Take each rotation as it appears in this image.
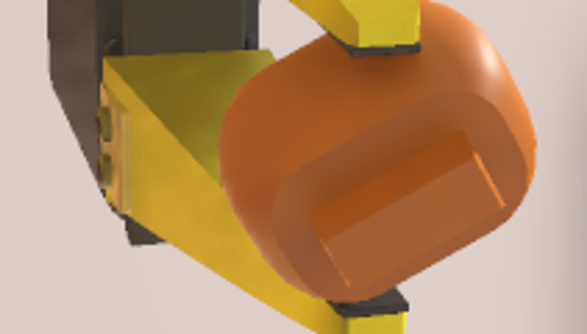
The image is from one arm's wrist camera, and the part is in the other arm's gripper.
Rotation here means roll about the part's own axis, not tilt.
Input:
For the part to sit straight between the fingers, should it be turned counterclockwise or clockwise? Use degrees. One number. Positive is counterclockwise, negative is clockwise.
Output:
-30
